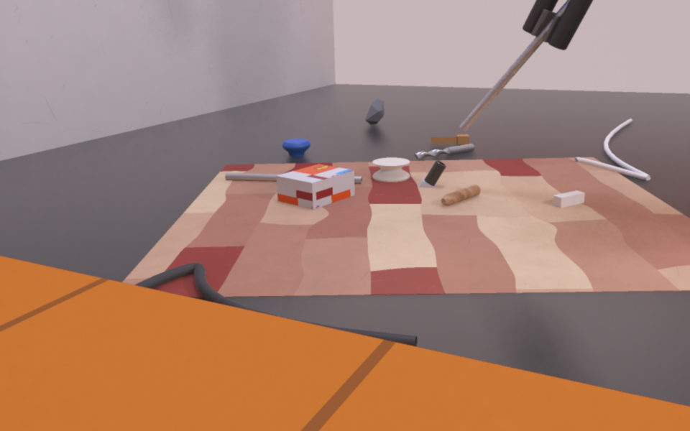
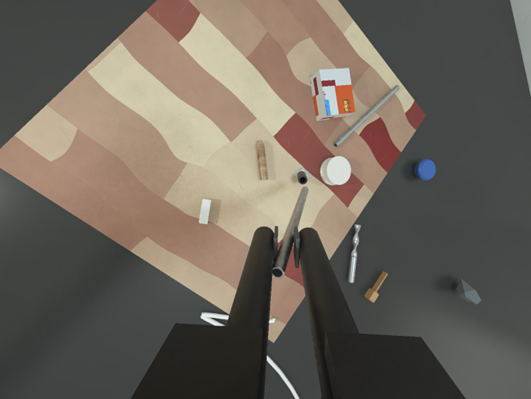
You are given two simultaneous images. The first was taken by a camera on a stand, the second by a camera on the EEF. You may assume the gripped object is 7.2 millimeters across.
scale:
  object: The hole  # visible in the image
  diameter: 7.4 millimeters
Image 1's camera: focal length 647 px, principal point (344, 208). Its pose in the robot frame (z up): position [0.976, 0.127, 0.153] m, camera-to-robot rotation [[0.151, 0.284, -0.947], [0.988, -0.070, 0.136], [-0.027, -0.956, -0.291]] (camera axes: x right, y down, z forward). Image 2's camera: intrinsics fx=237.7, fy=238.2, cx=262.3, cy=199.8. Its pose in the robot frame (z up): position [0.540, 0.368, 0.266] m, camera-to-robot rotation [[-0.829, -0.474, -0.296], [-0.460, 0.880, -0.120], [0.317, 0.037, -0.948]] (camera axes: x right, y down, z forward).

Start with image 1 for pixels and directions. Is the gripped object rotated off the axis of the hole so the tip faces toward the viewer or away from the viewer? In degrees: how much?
6.4 degrees away
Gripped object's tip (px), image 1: (462, 128)
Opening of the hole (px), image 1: (441, 163)
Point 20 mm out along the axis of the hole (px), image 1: (453, 144)
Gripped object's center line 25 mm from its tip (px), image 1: (481, 106)
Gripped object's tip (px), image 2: (305, 189)
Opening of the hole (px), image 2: (302, 180)
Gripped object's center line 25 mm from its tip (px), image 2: (302, 198)
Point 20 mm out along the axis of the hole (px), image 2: (304, 185)
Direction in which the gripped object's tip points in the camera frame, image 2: [0.27, -0.35, 0.90]
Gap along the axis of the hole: 36 mm
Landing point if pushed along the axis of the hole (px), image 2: (302, 179)
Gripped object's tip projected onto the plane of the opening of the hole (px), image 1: (441, 163)
